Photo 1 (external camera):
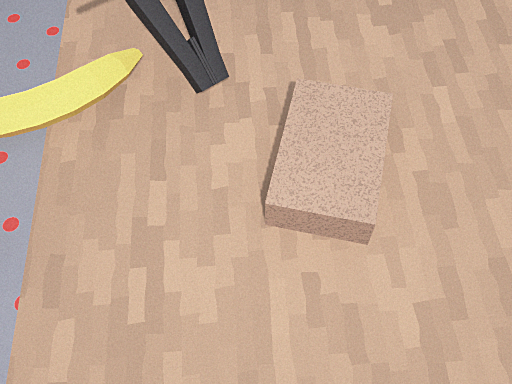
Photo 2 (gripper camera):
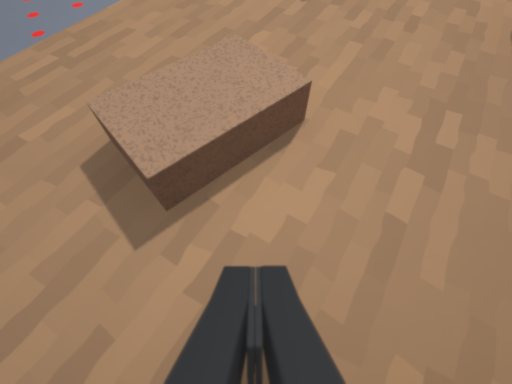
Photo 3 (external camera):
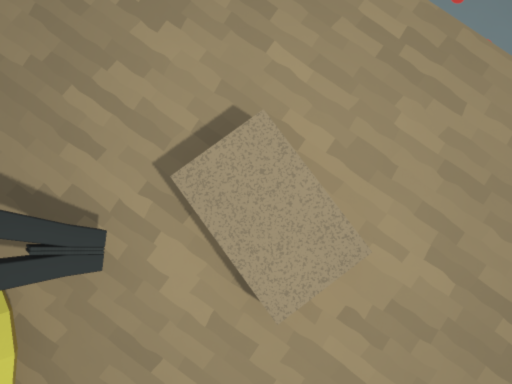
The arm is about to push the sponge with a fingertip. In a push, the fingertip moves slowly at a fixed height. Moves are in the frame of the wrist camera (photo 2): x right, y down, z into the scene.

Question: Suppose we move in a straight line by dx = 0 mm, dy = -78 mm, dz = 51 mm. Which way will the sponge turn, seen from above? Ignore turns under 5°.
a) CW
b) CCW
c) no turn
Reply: b
